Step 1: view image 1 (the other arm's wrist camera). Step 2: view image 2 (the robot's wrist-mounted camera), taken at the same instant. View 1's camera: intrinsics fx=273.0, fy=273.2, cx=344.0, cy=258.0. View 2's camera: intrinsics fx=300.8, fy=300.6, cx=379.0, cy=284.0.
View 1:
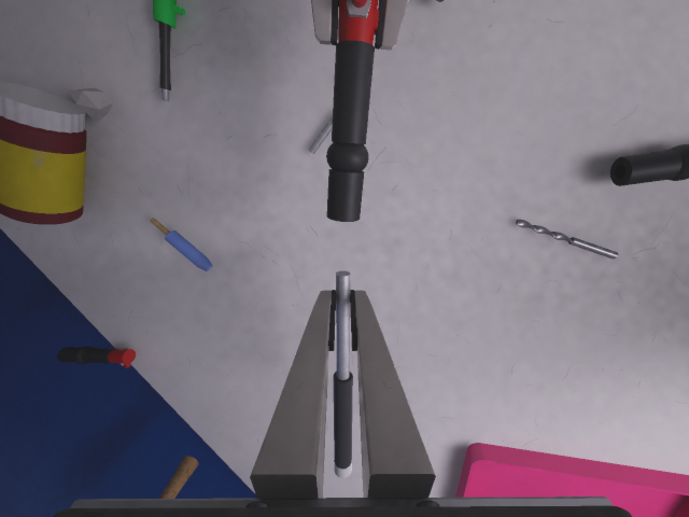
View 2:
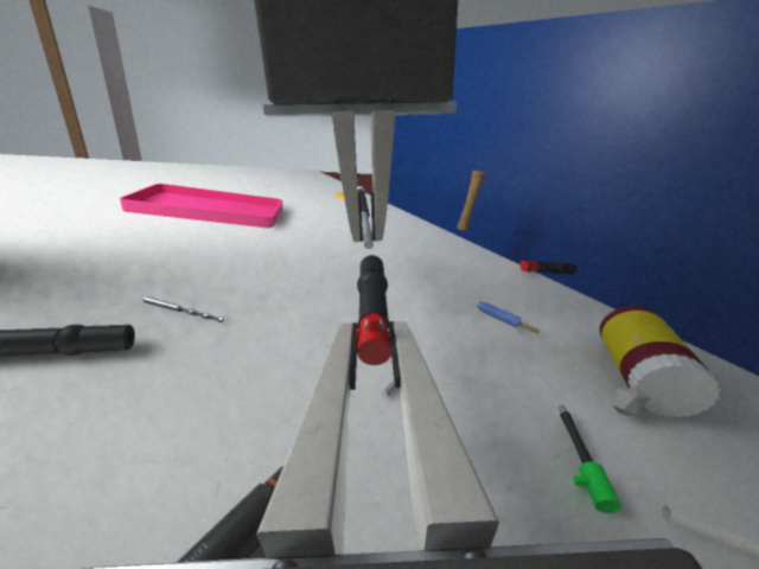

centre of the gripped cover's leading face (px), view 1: [343, 217]
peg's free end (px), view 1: [343, 273]
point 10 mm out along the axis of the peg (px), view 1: [343, 253]
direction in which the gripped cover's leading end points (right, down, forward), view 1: [-0.07, 0.92, 0.39]
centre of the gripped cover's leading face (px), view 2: [371, 265]
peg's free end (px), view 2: [368, 244]
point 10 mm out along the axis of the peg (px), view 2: [370, 250]
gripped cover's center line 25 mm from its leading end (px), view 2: [372, 284]
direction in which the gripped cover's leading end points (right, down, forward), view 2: [-0.04, -0.48, 0.88]
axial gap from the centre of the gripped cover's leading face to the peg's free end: 26.9 mm
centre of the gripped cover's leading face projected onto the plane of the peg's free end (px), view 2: [368, 247]
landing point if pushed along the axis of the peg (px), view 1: [343, 271]
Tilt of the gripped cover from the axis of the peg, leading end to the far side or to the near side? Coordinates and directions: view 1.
far side
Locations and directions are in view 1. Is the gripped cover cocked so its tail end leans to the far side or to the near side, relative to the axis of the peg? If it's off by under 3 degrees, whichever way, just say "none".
near side
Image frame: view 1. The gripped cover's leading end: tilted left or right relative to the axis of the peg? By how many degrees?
4 degrees left
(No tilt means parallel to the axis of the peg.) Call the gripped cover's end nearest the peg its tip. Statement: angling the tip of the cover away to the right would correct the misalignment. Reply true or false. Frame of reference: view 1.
true
